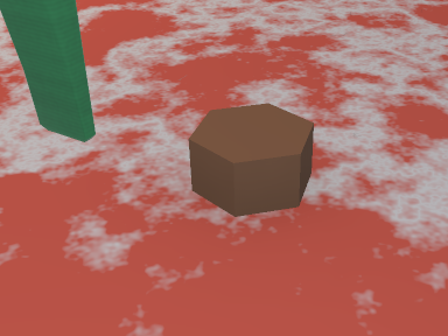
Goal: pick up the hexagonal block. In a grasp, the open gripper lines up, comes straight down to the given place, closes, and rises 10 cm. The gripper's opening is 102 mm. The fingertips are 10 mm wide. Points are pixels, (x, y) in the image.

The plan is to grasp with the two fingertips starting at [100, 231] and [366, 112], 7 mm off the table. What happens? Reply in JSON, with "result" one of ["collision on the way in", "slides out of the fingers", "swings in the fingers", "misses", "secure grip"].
{"result": "secure grip"}
